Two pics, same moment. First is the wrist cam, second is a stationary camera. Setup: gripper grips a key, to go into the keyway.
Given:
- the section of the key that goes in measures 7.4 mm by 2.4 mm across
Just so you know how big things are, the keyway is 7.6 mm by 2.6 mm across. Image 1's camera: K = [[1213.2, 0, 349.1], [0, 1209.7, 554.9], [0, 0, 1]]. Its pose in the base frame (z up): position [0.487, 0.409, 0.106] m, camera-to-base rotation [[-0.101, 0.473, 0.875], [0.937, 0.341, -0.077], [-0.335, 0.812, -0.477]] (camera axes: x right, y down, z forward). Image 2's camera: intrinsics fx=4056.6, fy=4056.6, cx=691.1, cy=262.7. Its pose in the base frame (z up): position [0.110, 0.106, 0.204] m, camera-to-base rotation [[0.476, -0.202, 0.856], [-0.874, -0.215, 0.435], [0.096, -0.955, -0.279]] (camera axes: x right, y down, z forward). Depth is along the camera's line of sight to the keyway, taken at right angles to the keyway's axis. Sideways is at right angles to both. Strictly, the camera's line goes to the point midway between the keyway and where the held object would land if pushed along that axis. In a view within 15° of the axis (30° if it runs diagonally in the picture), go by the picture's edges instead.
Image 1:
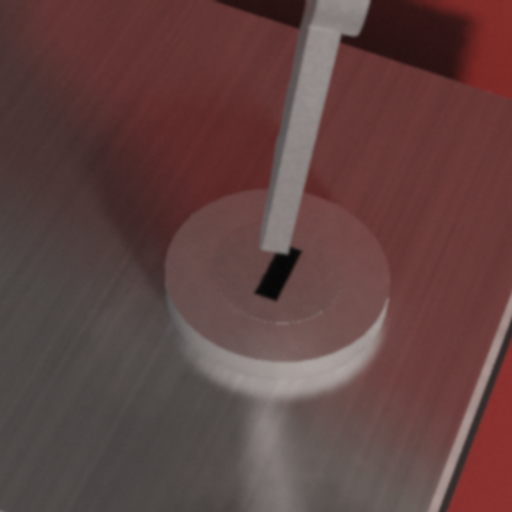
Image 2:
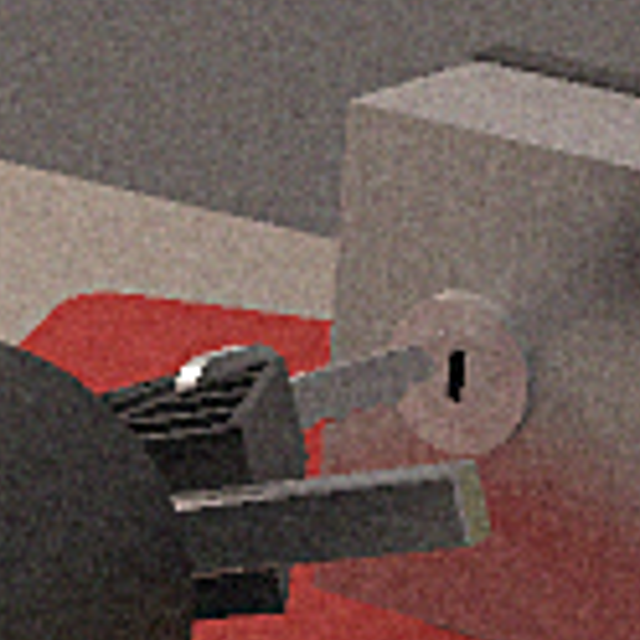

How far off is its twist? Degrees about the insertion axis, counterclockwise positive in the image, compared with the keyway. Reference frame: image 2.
+19
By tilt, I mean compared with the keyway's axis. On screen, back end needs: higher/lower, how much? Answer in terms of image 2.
Lower, 4°
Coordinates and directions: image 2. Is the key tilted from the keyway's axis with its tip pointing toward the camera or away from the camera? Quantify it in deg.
Toward, 5 deg
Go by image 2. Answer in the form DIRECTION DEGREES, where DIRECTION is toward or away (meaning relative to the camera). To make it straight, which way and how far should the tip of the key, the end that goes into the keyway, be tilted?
away 5
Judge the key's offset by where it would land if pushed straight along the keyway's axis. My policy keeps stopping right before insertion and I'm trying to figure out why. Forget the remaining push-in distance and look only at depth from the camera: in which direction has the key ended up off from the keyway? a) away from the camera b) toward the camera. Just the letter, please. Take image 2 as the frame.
b
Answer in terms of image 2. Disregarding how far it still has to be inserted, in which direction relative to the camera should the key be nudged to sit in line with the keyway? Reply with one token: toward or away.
away
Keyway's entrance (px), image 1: (278, 272)
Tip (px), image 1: (272, 241)
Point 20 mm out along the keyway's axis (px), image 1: (289, 119)
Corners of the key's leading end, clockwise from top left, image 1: (260, 230), (285, 234), (283, 252), (259, 248)
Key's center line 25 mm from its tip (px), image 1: (318, 35)
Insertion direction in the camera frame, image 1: [-0.10, 0.47, 0.88]
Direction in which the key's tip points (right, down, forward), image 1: [-0.20, 0.42, 0.89]
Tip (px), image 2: (428, 366)
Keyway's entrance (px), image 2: (456, 375)
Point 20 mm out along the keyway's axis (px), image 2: (380, 408)
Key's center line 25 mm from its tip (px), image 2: (313, 400)
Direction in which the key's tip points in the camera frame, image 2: [0.57, -0.16, 0.81]
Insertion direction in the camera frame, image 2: [0.48, -0.20, 0.86]
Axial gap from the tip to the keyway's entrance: 7.7 mm
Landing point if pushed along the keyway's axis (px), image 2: (457, 354)
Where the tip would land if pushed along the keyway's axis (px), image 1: (269, 293)
